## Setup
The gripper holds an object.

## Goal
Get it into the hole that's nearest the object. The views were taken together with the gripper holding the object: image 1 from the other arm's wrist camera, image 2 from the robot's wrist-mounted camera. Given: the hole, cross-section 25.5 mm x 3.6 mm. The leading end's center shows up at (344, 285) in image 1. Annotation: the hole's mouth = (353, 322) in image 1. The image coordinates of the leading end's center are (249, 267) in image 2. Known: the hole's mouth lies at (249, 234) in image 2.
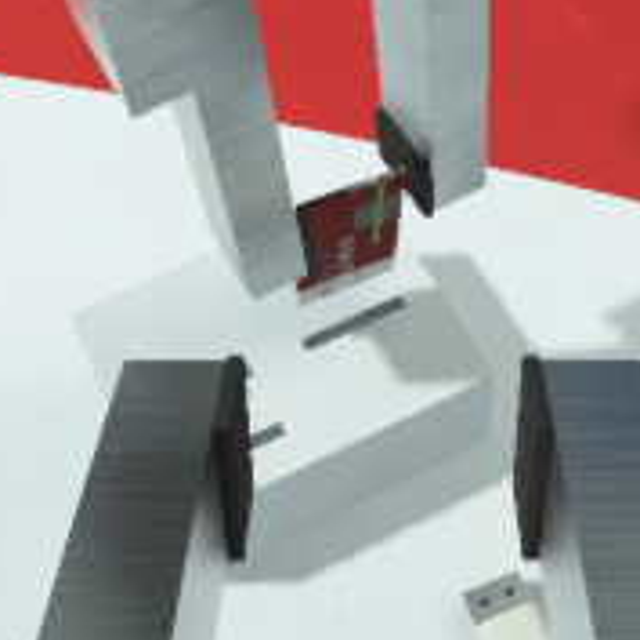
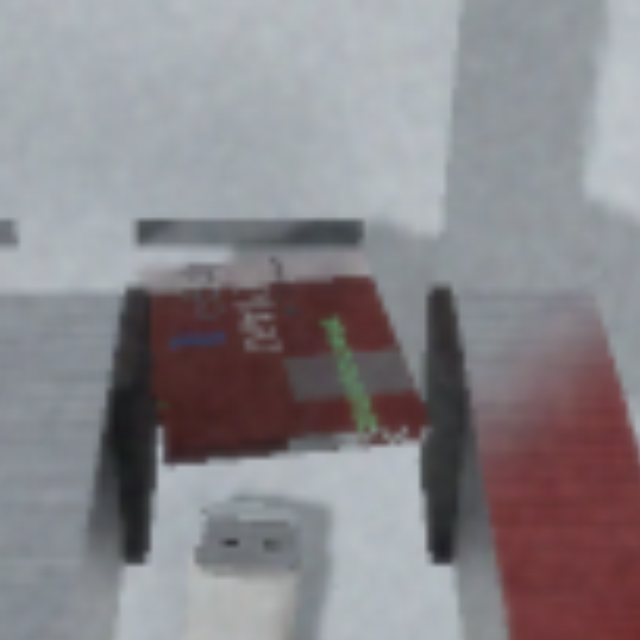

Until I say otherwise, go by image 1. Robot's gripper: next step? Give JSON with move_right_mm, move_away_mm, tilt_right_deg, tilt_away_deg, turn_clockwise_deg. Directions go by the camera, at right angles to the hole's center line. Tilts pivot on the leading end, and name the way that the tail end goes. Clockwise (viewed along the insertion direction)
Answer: {"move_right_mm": 1.4, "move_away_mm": -2.4, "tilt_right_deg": -6, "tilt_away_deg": -3, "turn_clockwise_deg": 1}
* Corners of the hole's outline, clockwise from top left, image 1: (300, 339), (399, 294), (406, 306), (307, 351)
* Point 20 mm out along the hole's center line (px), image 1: (349, 272)
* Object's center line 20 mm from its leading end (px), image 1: (349, 226)
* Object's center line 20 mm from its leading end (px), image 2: (278, 371)
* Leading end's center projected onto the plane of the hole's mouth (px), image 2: (246, 213)
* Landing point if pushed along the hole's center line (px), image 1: (347, 314)
